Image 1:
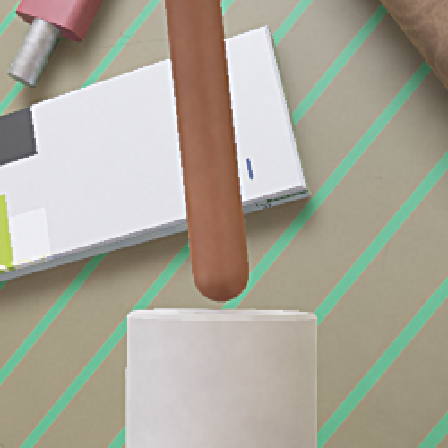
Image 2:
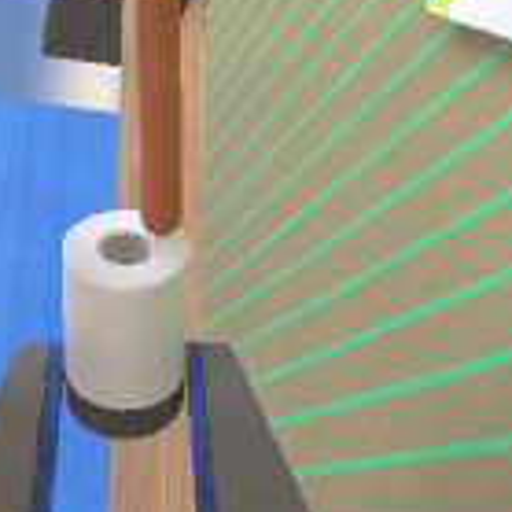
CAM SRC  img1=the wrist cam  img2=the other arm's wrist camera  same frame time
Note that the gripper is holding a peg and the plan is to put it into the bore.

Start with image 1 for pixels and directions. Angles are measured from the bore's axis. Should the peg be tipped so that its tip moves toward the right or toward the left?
Its tip should move toward the left.
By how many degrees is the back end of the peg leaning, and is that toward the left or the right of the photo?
6°, toward the left.
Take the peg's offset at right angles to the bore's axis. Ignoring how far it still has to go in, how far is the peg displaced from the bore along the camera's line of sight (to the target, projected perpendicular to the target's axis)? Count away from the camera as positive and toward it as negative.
+4.7 mm
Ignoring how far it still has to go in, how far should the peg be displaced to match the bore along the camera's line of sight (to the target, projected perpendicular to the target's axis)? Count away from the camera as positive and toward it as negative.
-4.7 mm
